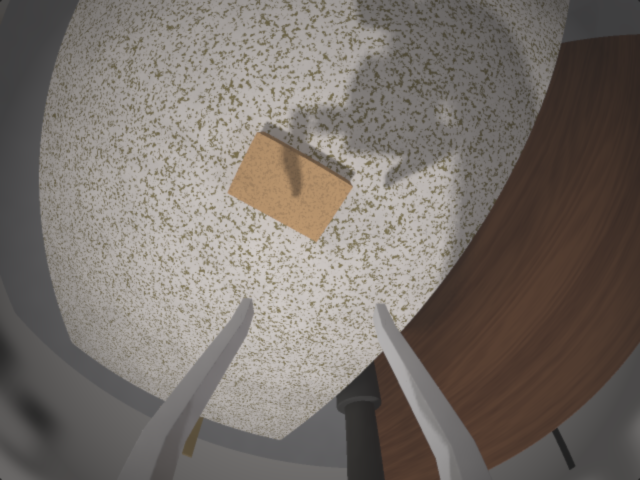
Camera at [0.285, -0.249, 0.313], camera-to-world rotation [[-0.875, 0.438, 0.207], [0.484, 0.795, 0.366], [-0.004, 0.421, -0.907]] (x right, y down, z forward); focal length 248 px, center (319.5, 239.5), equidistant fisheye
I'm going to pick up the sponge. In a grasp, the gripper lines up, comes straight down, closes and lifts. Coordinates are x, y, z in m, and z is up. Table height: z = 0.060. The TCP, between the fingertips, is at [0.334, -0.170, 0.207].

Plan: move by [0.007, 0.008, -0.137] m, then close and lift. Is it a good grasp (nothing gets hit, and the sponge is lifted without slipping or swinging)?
No

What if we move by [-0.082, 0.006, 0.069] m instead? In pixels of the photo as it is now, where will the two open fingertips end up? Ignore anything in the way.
[447, 364] and [573, 332]

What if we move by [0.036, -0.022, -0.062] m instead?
[221, 251] and [305, 255]

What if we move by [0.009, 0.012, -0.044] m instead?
[266, 282] and [358, 286]

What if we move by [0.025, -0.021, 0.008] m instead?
[195, 302] and [317, 312]

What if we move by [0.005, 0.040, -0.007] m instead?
[286, 341] and [386, 342]

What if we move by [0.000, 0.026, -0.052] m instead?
[288, 286] and [374, 289]

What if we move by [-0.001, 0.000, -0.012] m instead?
[258, 293] and [371, 297]

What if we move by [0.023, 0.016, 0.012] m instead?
[236, 348] and [351, 355]
